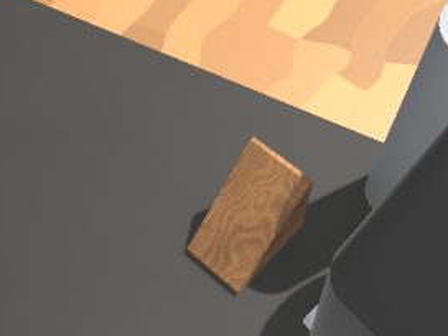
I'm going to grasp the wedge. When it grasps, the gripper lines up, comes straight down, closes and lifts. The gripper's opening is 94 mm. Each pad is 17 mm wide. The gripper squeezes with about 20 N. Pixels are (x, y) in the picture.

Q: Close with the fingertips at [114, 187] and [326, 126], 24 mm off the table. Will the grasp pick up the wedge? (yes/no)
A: no
